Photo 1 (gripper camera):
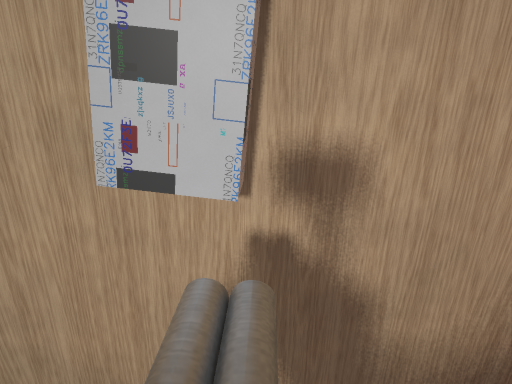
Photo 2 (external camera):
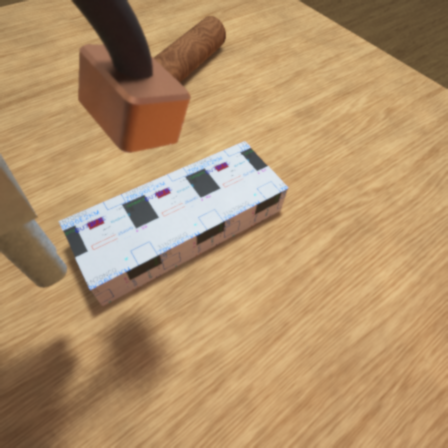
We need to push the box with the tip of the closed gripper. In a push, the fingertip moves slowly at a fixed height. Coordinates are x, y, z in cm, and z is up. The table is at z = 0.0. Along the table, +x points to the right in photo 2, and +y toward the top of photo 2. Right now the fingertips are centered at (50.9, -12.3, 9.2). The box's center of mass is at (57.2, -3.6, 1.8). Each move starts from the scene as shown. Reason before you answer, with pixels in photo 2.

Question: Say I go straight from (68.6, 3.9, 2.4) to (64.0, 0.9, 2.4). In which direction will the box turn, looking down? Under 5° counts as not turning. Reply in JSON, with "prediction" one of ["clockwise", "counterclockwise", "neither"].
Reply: Center of mass: (180, 215)
Path: (298, 153) to (254, 174)
Looking along the push, its line passes 0.1 cm right of the center of mass.
That leaves almost no lever to turn it.
Answer: {"prediction": "neither"}

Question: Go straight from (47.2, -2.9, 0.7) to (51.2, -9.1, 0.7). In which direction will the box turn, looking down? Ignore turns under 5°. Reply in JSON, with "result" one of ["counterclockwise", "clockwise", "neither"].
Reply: Center of mass: (180, 215)
Path: (71, 212) to (102, 276)
Looking along the push, its line passes 8.1 cm right of the center of mass.
Pushing on the right turns it counterclockwise.
Answer: {"result": "counterclockwise"}
